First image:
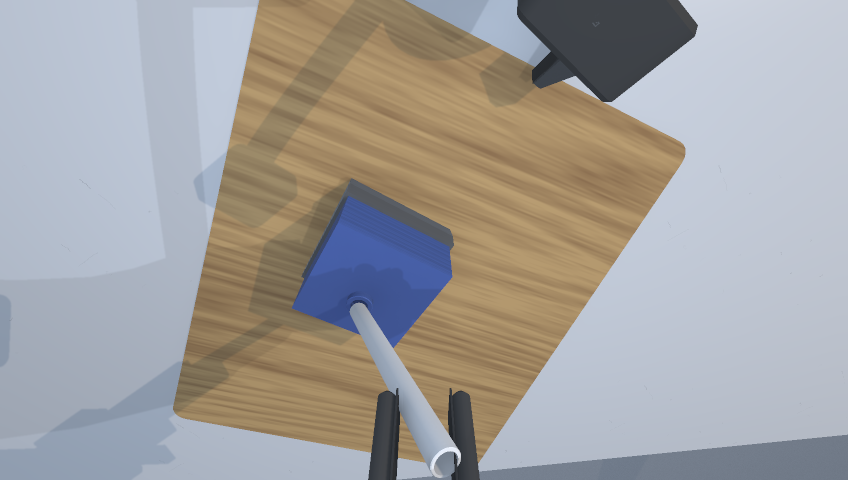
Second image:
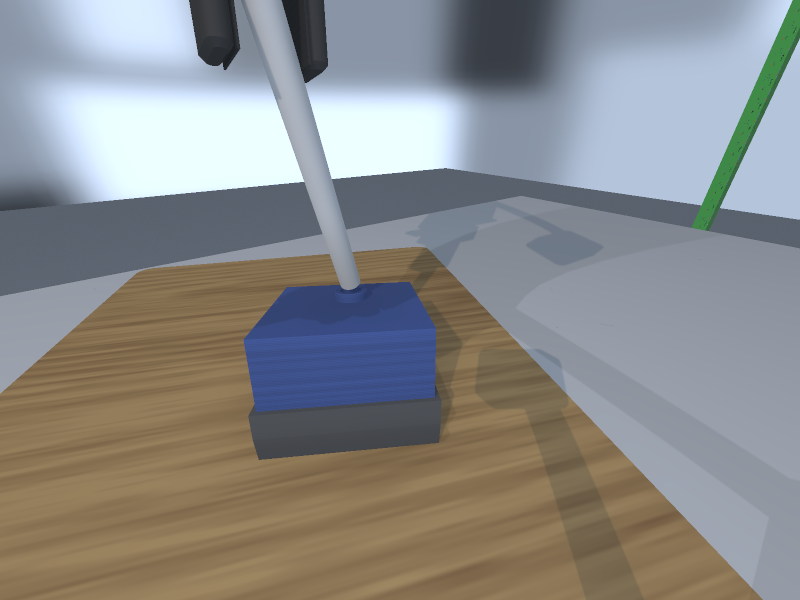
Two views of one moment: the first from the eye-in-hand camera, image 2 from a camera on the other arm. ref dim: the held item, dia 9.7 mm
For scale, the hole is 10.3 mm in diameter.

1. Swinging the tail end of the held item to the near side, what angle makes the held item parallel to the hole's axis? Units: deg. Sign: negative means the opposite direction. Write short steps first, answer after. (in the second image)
If it were straight, the held item would be seen about 75° from end-on
It's seen about 47° from end-on
Its tail end leans 75 - 47 = 28° to the near side, so its tip points to the far side
=> -28
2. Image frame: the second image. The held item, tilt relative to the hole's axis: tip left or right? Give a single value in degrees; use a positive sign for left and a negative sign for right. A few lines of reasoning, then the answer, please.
Tip at [350, 282]
50 mm back along its center line: [320, 187]
If it were straight, that would be at [343, 171]
The difference has a component of 22.2 px left
At about 2.53 px/mm, that's 22.2 / 2.53 = 8.8 mm
Its tail end leans asin(8.8 / 50) = 10° that way, so its tip points right
=> -10
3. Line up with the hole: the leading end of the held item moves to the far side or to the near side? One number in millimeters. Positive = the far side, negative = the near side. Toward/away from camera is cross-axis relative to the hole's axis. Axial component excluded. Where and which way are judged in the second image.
0.0
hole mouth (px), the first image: [359, 306]
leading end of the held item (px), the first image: [358, 310]
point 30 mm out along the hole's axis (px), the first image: [350, 348]
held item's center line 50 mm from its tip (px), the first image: [382, 353]
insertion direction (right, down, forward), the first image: [0.00, -0.55, 0.83]
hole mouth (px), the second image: [350, 289]
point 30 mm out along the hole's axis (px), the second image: [346, 226]
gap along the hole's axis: 3.7 mm
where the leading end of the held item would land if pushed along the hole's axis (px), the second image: [350, 289]
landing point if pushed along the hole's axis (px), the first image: [359, 306]
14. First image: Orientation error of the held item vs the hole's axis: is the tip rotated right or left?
left
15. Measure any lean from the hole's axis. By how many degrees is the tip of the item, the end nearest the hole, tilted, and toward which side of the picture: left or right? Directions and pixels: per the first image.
17° to the left
